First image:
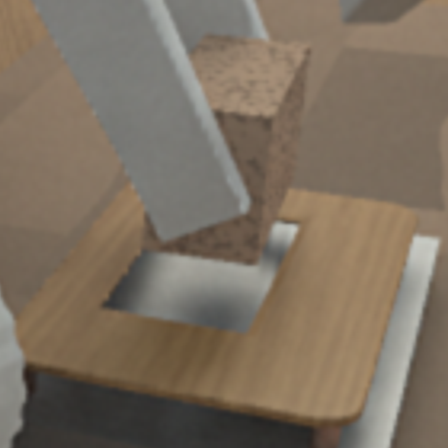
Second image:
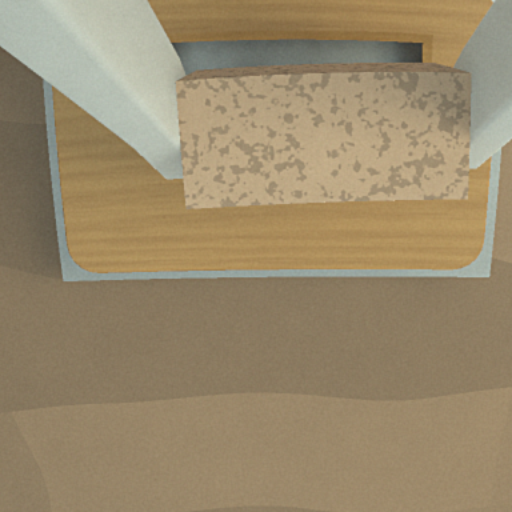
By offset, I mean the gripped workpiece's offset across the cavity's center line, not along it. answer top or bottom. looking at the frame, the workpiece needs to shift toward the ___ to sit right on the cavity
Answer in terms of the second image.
top

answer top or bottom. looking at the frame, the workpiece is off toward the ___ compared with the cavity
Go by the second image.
bottom

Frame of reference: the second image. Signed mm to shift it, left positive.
4.7 mm

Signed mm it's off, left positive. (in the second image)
-4.7 mm

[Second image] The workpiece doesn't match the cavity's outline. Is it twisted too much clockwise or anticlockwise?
anticlockwise

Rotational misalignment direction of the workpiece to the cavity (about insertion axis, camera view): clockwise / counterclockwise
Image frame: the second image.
counterclockwise

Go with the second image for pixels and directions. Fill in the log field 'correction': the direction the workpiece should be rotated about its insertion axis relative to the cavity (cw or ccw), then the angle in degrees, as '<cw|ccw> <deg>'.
cw 2
